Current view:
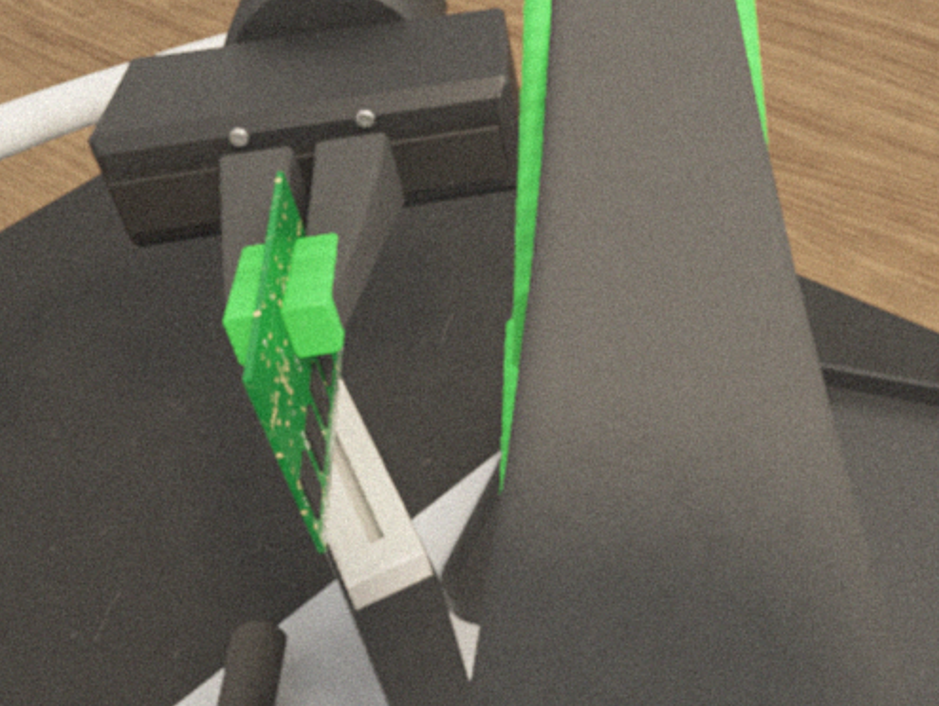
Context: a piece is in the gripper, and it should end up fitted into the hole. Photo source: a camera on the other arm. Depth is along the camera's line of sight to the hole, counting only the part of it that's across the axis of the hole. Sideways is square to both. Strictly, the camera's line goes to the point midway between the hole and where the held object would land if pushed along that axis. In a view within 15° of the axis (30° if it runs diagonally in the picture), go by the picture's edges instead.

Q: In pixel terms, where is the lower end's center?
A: [332, 438]
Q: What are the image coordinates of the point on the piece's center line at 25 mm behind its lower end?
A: [306, 372]
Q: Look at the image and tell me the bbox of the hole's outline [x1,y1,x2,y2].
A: [286, 353, 385, 543]
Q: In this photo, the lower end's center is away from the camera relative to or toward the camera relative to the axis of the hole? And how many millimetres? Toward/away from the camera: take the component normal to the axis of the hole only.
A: toward, 3 mm
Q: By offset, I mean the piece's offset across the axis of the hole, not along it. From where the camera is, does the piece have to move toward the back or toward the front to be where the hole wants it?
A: back
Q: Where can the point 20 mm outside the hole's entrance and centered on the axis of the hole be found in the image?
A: [313, 388]
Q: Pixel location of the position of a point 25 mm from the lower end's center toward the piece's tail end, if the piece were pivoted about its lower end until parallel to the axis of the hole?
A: [308, 371]
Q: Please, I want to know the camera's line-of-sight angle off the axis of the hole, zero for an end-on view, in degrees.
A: 43.9°
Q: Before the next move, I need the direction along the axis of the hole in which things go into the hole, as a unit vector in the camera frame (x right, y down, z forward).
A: [0.02, 0.75, 0.66]
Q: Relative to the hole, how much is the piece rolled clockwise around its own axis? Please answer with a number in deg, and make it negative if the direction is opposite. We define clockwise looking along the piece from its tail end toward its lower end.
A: 20.7
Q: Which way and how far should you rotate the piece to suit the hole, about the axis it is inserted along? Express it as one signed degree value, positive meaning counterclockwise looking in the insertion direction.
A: +20.7°
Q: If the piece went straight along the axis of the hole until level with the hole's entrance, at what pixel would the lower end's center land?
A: [335, 447]
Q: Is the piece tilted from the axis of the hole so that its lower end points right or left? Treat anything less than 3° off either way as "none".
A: none
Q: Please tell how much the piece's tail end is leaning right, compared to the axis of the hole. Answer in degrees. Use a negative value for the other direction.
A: -1.0
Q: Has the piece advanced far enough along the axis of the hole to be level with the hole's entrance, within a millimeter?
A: no
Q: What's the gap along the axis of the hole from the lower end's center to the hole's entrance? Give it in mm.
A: 4 mm
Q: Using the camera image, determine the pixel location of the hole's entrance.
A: [332, 440]
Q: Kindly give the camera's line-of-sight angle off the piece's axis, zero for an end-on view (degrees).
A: 43.9°
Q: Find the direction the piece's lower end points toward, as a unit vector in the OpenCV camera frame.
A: [0.04, 0.74, 0.67]
